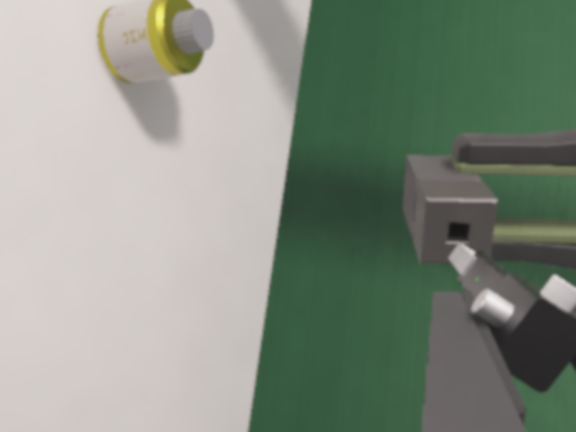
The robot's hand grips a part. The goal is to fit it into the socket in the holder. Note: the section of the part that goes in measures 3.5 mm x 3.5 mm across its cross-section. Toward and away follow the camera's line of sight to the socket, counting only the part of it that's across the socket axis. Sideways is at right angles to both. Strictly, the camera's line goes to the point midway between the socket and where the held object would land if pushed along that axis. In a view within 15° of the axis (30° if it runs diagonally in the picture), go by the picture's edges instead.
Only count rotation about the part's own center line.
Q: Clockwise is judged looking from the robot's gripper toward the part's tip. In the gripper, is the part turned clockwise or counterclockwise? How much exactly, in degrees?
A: 31° clockwise
